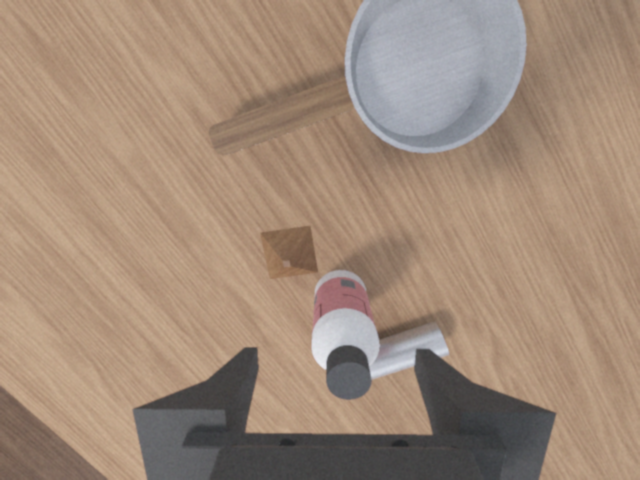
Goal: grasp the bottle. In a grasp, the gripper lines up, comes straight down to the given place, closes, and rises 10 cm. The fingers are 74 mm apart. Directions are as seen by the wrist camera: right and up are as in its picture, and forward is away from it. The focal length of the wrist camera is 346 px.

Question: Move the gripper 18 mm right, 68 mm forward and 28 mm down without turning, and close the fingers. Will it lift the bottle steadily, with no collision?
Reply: Yes

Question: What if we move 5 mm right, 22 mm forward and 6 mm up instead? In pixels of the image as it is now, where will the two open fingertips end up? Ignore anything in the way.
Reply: (275, 333) and (413, 334)

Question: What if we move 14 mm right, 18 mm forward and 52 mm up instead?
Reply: (291, 247) and (432, 248)

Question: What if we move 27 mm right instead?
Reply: (315, 357) and (472, 358)

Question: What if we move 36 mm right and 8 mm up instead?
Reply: (334, 340) and (491, 341)

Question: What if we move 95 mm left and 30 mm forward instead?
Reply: (98, 339) and (230, 340)

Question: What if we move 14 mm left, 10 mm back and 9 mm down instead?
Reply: (222, 384) and (388, 386)

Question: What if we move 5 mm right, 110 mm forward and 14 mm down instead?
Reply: (289, 328) and (382, 328)

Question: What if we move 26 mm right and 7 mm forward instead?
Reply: (313, 352) and (463, 353)
